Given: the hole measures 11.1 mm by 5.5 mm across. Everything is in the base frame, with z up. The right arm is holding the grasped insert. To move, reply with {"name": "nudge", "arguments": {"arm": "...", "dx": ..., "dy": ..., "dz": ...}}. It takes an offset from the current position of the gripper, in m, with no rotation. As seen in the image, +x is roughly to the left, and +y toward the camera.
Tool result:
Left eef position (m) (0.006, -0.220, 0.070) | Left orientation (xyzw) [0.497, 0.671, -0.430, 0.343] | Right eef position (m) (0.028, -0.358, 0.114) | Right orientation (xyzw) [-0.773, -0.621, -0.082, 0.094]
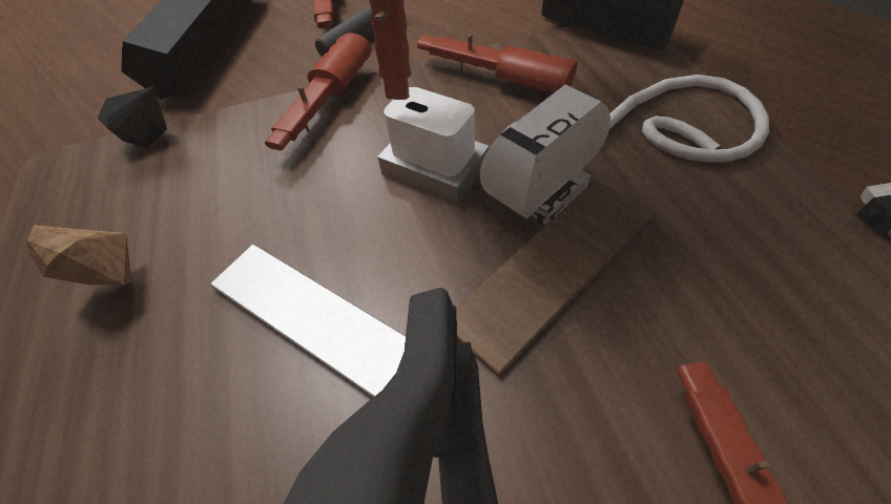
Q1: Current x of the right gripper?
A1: 0.028 m
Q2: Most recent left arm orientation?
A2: [0.497, 0.671, -0.430, 0.343]
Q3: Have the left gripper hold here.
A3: {"name": "nudge", "arguments": {"arm": "left", "dx": 0.000, "dy": 0.000, "dz": 0.000}}
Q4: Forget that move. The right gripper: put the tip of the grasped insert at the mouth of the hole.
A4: {"name": "nudge", "arguments": {"arm": "right", "dx": -0.007, "dy": -0.006, "dz": -0.009}}
